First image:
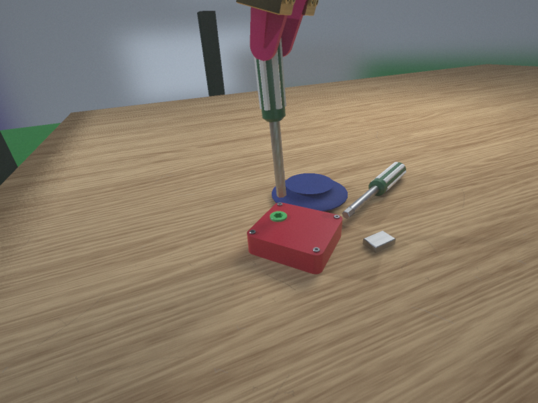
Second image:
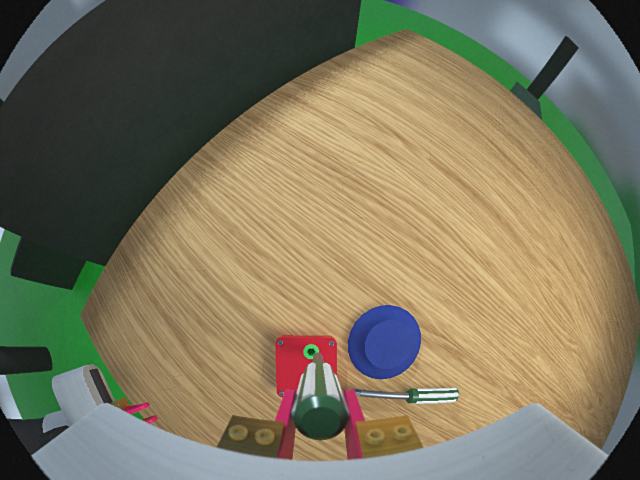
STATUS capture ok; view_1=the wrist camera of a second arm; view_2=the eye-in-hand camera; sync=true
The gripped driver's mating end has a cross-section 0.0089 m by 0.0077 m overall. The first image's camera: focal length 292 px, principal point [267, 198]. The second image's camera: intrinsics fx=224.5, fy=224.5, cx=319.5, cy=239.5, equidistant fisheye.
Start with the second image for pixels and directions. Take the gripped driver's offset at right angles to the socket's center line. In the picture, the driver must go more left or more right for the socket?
More left
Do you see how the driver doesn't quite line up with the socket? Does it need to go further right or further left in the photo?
It needs to go further left.
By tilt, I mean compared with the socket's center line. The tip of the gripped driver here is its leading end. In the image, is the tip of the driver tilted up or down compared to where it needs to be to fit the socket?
down
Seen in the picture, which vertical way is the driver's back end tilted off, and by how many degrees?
Up, 3.4°
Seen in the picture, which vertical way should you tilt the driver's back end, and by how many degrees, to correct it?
Down, 3.4°
